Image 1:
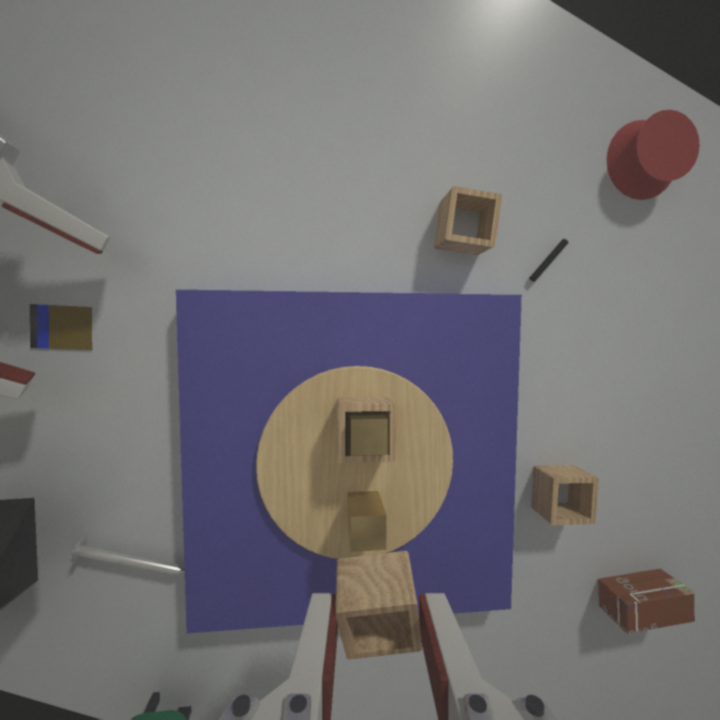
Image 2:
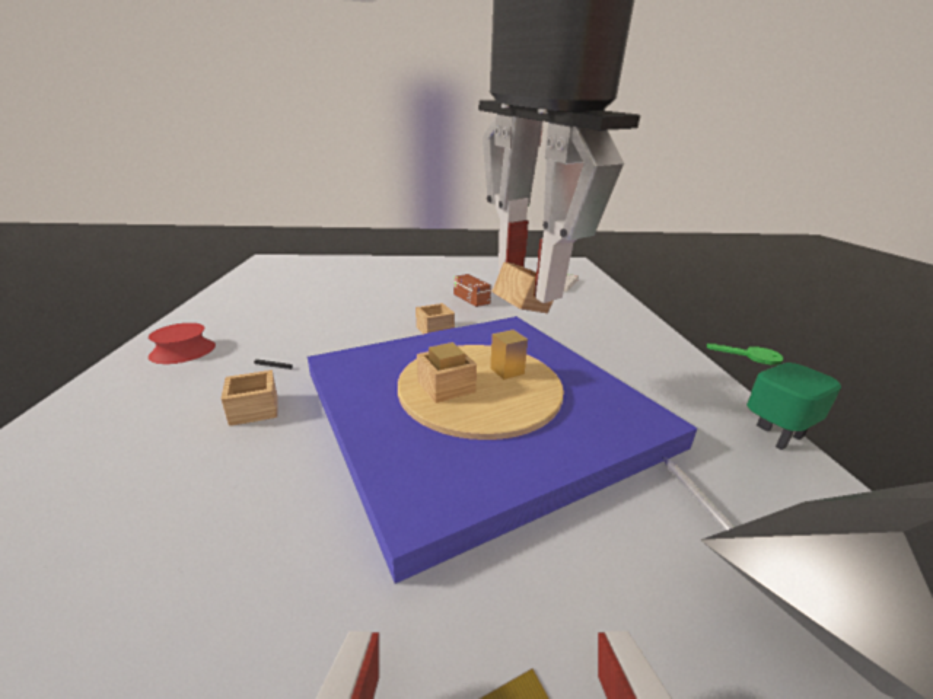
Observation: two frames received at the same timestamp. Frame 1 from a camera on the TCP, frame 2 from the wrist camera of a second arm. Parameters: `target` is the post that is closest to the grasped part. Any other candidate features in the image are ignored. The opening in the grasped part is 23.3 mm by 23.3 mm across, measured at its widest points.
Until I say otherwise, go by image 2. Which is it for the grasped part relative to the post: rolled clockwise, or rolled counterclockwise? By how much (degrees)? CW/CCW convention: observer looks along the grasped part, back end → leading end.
9.0 degrees counterclockwise
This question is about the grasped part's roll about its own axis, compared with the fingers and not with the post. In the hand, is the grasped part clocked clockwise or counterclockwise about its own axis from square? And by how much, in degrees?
7.6 degrees counterclockwise
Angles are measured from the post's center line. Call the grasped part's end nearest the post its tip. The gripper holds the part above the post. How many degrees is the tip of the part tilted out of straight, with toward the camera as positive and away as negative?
+9.2°
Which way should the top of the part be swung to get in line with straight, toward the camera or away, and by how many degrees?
Toward the camera, 9.2°
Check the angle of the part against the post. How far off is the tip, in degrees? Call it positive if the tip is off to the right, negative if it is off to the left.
-17.7°
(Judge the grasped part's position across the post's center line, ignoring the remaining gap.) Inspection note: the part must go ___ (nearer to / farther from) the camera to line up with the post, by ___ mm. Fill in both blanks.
Nearer to, 4 mm
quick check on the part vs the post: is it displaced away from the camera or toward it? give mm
away from the camera, 4 mm
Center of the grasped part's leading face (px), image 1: [376, 578]
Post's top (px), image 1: [368, 533]
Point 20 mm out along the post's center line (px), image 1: [374, 558]
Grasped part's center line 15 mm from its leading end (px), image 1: [379, 614]
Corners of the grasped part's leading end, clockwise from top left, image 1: [336, 558], [407, 549], [413, 596], [347, 603]
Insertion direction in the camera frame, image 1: [-0.10, -0.07, 0.99]
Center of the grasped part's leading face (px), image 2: [519, 302]
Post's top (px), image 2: [510, 336]
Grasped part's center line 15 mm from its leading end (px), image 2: [528, 282]
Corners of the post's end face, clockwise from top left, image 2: [492, 333], [513, 329], [528, 339], [506, 344]
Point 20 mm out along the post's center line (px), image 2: [512, 310]
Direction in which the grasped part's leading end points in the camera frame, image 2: [-0.35, 0.88, 0.33]
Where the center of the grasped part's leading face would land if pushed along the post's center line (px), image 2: [516, 334]
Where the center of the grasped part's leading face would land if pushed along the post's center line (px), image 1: [369, 545]
